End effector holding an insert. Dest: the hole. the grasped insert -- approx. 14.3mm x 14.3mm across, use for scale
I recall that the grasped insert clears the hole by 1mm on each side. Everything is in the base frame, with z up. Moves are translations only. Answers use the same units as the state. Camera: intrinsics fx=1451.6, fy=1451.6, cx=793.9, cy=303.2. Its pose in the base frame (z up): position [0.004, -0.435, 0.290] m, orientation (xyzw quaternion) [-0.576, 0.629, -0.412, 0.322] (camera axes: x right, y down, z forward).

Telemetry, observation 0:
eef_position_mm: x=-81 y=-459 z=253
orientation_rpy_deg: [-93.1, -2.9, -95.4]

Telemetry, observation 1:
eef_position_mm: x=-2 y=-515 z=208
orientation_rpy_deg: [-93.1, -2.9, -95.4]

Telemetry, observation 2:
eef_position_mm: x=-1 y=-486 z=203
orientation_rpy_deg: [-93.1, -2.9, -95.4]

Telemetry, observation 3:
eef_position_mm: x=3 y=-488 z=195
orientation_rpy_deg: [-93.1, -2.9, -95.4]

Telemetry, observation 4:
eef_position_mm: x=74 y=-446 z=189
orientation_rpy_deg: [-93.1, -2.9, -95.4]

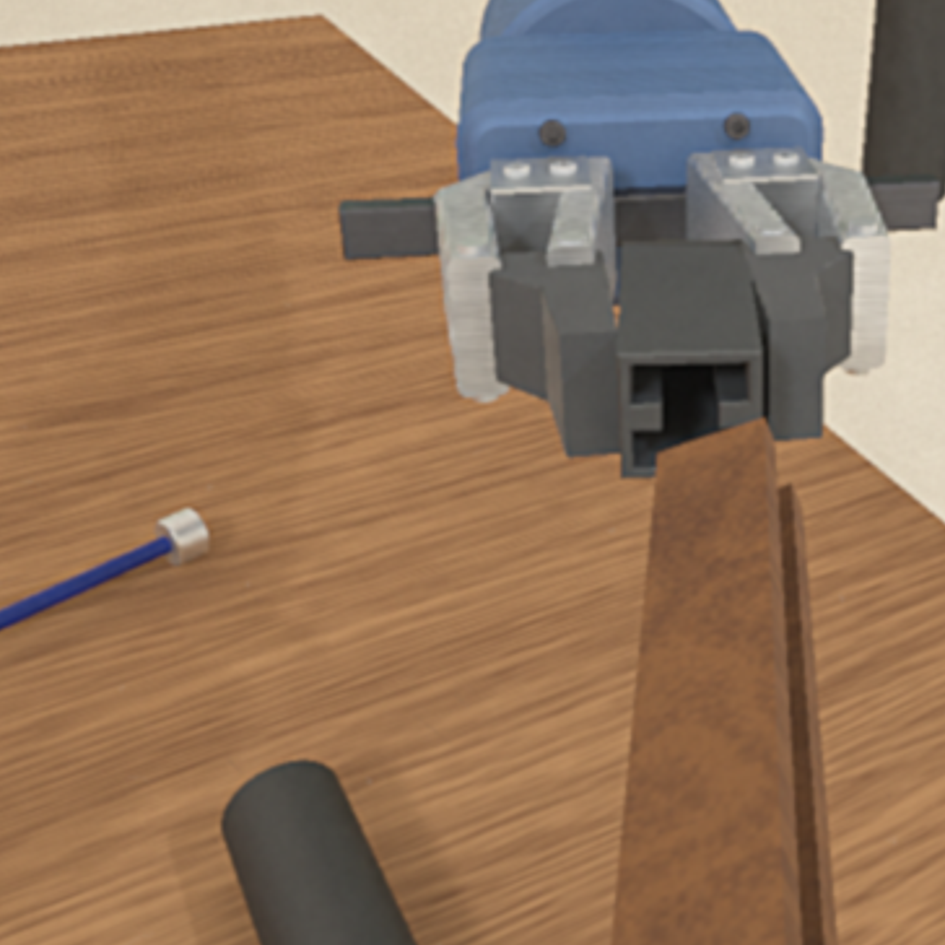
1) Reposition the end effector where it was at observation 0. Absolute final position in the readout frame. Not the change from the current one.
x=-81 y=-459 z=253
